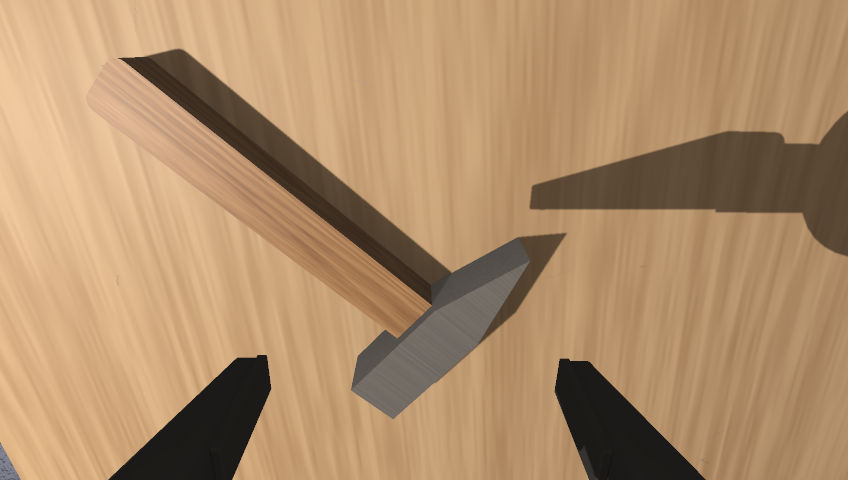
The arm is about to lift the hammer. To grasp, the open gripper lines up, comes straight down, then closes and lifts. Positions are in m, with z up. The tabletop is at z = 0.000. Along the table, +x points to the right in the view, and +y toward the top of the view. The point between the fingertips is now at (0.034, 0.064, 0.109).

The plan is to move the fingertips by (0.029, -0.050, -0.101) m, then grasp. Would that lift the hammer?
No.
